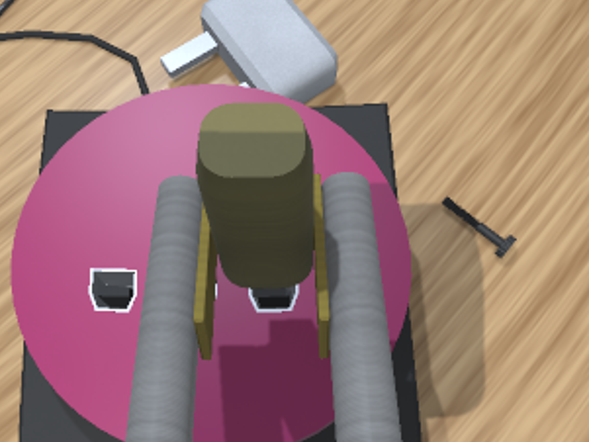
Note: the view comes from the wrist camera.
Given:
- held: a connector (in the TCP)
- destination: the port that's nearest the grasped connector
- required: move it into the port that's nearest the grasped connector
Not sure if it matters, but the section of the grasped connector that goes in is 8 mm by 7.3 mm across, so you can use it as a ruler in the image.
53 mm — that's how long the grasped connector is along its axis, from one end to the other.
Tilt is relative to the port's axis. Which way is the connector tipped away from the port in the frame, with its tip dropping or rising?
dropping
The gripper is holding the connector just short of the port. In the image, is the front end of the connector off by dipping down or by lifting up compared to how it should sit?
down
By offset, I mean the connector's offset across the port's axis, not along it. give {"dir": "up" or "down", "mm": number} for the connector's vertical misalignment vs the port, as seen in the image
{"dir": "down", "mm": 1.5}
